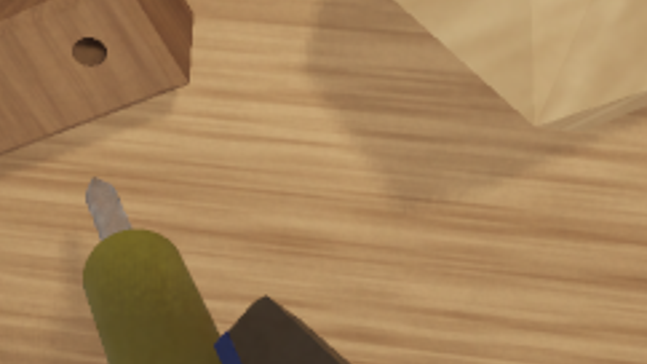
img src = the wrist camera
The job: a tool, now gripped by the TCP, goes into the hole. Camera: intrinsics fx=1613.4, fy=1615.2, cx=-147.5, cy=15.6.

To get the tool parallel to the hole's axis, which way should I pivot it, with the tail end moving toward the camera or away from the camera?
away
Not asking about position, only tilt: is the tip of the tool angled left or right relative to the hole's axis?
left
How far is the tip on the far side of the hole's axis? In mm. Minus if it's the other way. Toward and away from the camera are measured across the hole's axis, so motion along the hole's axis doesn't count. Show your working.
Tip at (93, 179), hole at (89, 52)
Gap along the axis ≈ 26.6 mm
Pushed straight in, it lands at (109, 64)
Its miss has a component of 9.2 px away from the camera
Scale that way ≈ 5.72 px/mm
Offset = 9.2 / 5.72 = 1.6 mm
=> 1.6
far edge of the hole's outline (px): (87, 66)
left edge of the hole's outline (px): (72, 49)
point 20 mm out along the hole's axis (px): (76, 135)
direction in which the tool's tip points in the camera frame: [-0.01, -0.27, 0.96]
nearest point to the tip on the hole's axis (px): (71, 165)
